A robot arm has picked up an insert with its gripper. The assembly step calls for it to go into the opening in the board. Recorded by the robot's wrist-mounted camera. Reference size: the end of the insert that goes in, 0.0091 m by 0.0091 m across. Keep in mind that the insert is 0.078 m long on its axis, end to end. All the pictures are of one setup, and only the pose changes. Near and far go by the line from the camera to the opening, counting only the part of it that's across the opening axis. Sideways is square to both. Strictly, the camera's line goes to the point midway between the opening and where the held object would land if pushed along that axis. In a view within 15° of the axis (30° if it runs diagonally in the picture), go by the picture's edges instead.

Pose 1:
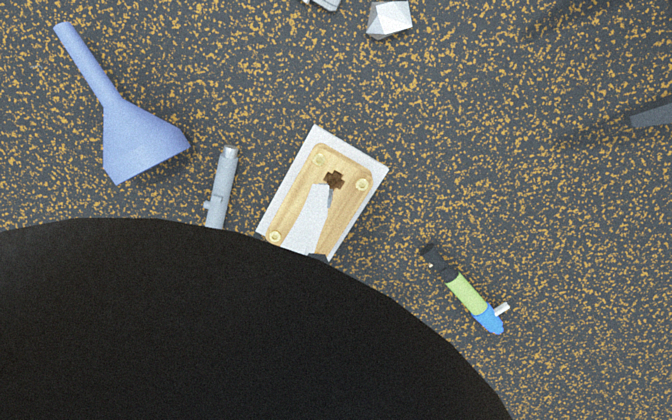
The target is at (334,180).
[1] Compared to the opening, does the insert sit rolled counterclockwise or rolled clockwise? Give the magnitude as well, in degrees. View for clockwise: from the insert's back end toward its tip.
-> Counterclockwise, 26.6°
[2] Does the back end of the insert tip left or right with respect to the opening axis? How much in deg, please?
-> Left, 2.5°
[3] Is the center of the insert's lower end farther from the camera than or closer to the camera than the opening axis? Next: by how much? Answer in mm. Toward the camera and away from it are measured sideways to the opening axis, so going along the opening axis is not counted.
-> Closer, 1.1 mm
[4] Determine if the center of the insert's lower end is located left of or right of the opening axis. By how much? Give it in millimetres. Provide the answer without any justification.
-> Left, 3.9 mm
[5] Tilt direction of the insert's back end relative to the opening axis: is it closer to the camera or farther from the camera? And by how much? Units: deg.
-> Closer, 1.1°
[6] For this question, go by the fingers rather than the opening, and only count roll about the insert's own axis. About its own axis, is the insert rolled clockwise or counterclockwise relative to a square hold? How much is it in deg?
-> 0.0°
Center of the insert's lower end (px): (323,191)
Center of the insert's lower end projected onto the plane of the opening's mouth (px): (326,177)

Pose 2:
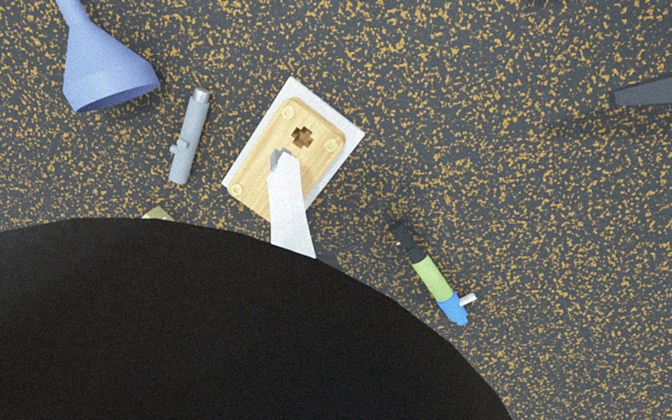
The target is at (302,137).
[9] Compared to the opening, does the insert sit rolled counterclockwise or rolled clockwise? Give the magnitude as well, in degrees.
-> Counterclockwise, 2.1°
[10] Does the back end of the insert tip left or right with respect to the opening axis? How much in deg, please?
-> Right, 15.9°
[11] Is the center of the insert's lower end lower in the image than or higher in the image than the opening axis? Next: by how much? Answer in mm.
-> Lower, 2.9 mm
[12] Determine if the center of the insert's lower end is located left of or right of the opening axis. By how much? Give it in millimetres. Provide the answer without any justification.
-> Left, 4.4 mm
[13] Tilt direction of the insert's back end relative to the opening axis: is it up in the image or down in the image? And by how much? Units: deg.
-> Down, 11.1°
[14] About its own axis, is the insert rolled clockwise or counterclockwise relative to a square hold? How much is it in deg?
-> Clockwise, 32.2°
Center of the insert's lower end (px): (281,155)
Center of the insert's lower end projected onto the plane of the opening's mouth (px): (293,143)

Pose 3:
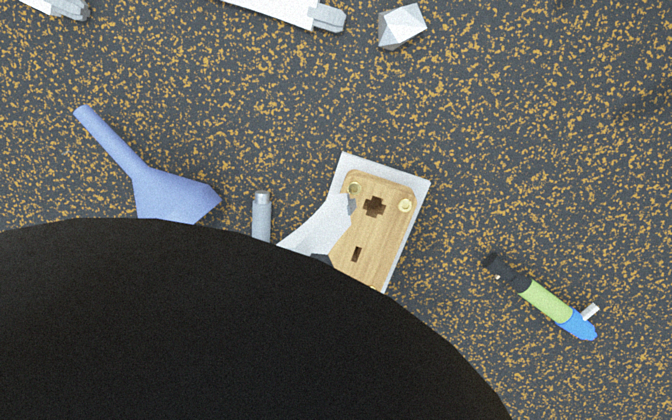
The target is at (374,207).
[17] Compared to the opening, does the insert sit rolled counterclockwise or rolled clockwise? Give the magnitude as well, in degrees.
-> Counterclockwise, 27.3°
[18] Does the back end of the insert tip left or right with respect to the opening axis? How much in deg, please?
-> Left, 8.7°
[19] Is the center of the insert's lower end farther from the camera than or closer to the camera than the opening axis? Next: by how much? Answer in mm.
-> Closer, 4.6 mm
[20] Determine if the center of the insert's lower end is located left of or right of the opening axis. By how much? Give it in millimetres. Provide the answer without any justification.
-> Left, 12.5 mm
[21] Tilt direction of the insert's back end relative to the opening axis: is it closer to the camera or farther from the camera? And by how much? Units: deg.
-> Closer, 3.6°
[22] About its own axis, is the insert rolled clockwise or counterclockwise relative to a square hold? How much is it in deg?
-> Counterclockwise, 12.8°
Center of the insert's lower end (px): (347,202)
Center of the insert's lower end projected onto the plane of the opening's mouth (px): (348,196)

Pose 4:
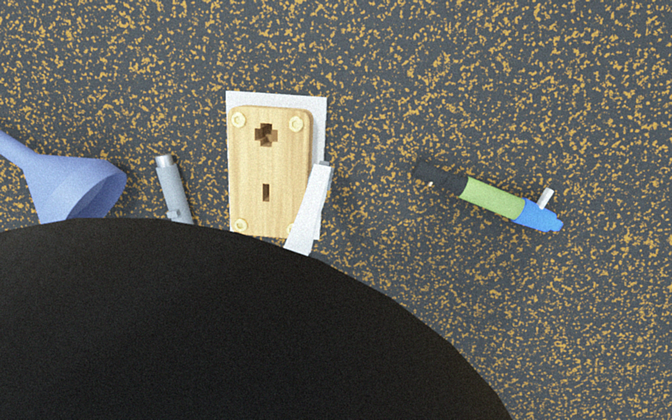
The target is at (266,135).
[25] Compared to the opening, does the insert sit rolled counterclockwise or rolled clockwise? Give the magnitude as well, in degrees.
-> Clockwise, 6.6°
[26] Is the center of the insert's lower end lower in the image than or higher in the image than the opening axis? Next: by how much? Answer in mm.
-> Lower, 14.0 mm
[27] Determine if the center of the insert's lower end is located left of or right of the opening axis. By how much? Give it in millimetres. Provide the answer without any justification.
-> Right, 25.6 mm
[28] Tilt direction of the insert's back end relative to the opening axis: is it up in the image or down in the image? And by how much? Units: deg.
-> Down, 8.9°
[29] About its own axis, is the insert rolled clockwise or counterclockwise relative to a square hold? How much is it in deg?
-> Clockwise, 6.6°
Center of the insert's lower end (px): (323,168)
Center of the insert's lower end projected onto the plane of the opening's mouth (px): (324,167)

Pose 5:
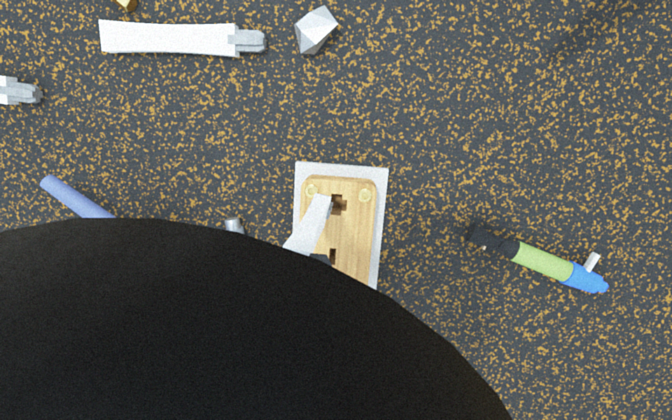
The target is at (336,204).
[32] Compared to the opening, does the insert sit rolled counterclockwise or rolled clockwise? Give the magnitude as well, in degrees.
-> Clockwise, 9.7°
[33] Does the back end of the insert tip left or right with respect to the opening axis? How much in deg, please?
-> 0.0°
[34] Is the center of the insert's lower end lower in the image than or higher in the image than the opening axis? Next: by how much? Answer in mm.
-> Higher, 2.5 mm
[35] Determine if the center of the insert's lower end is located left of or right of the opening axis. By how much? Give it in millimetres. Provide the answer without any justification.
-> Left, 5.3 mm
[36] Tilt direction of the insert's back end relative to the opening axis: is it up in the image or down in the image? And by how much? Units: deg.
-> 0.0°
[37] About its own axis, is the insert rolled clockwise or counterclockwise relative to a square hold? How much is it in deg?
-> Clockwise, 9.7°
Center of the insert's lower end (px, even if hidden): (323,203)
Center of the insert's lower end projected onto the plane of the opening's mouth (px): (324,199)

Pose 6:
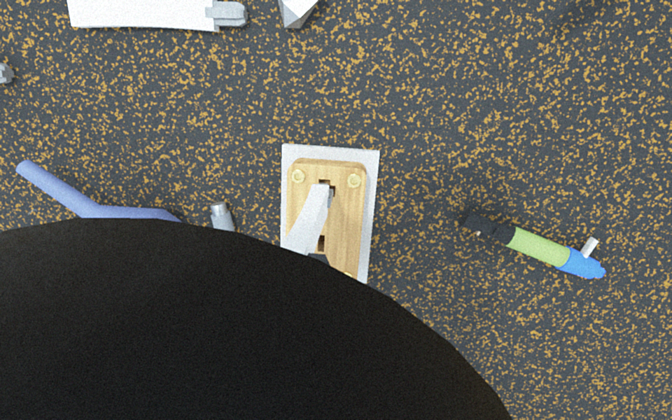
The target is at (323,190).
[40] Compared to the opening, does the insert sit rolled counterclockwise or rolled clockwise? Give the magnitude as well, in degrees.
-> 0.0°
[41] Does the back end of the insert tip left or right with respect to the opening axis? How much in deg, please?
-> 0.0°
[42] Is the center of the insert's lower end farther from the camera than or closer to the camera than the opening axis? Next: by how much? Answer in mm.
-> 0.0 mm
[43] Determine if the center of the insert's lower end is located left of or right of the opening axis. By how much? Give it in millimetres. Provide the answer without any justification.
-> 0.0 mm
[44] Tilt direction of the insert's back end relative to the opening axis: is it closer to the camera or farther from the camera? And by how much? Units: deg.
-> 0.0°
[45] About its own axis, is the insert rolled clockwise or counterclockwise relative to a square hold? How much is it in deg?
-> 0.0°
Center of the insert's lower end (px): (323,191)
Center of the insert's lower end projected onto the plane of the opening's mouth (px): (323,190)

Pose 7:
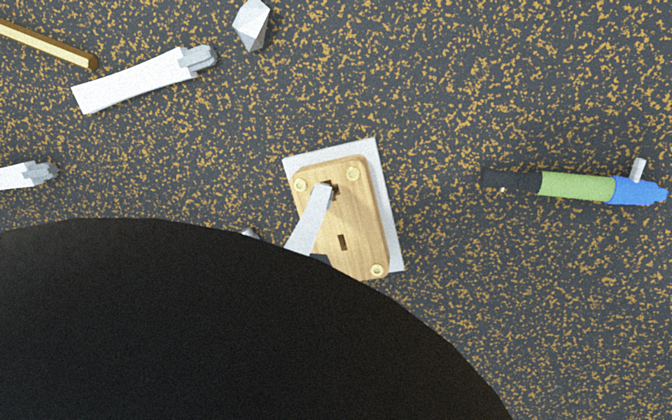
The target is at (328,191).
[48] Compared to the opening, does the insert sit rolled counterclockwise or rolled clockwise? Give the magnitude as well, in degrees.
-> Clockwise, 28.5°
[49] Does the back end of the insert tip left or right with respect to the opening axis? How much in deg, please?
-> Right, 5.4°
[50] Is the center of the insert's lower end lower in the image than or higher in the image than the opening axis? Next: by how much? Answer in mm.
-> Higher, 1.0 mm
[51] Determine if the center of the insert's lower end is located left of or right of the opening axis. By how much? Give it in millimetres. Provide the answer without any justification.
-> Left, 1.4 mm
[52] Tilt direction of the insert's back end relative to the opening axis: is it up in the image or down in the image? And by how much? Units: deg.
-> Up, 1.8°
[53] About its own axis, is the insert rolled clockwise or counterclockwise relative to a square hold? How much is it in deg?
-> Clockwise, 10.2°
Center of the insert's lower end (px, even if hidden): (323,191)
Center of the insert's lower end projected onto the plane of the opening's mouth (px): (325,189)

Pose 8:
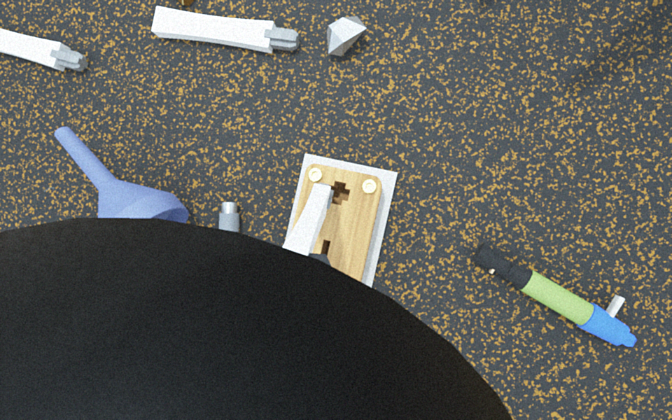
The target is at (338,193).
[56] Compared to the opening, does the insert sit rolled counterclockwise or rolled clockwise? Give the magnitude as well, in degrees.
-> Counterclockwise, 0.5°
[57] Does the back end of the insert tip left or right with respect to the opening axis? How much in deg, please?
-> Right, 2.4°
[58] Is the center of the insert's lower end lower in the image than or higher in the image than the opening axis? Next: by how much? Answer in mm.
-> Higher, 0.6 mm
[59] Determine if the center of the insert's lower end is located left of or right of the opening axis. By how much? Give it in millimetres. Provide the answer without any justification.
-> Left, 6.3 mm
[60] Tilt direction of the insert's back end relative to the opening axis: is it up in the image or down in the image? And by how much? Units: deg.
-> Down, 21.2°
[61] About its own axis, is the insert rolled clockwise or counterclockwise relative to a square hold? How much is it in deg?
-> Clockwise, 6.7°
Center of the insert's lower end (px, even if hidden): (323,191)
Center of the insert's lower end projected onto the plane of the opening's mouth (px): (324,191)
